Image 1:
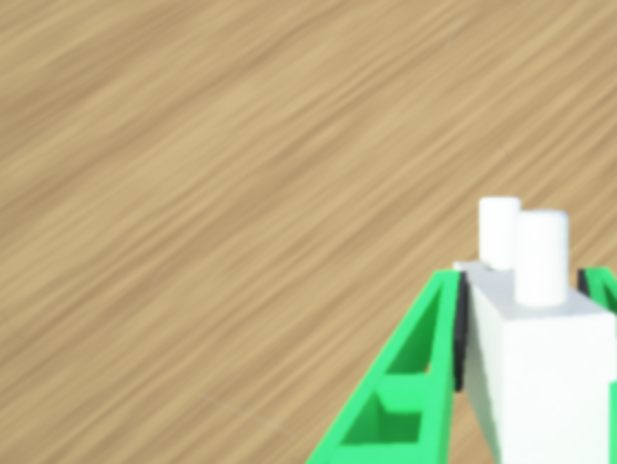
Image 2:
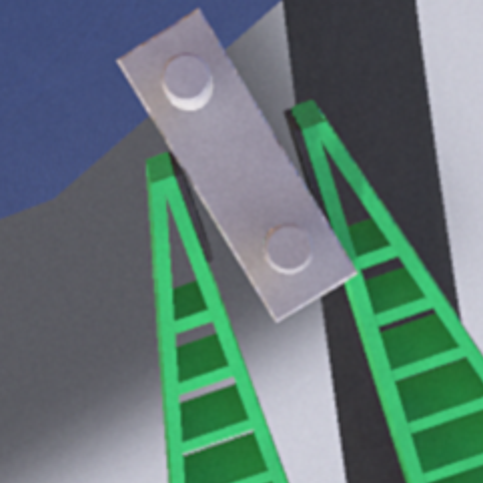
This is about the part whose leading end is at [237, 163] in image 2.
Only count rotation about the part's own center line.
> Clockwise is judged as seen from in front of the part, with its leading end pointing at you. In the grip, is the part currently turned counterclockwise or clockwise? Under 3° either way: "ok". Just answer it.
counterclockwise
